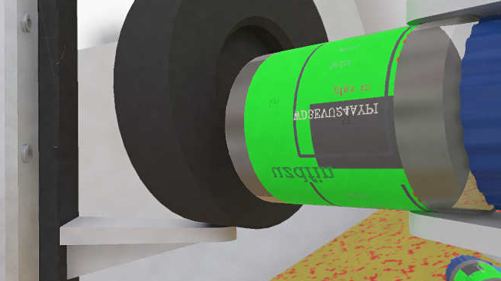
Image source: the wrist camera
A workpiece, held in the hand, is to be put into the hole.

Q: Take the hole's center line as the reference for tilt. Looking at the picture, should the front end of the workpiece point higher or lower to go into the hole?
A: higher
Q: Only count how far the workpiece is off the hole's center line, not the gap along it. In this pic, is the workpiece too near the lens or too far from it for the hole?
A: Too near
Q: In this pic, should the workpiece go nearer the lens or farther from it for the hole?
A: Farther
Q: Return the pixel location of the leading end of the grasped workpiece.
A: (268, 128)
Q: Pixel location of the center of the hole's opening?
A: (264, 91)
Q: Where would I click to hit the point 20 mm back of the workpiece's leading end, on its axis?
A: (347, 123)
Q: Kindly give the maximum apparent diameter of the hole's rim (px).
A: 135
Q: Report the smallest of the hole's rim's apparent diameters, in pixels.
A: 80
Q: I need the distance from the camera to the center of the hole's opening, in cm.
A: 14.6 cm
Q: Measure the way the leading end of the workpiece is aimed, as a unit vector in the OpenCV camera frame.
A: [-0.65, 0.05, 0.76]
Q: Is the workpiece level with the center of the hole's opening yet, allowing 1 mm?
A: no
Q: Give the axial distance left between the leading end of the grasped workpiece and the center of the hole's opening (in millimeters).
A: 11.7
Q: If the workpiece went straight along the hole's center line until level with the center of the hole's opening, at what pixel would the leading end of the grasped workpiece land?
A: (229, 130)
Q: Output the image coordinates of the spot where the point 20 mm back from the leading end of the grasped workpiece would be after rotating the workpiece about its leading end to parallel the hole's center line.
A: (349, 126)
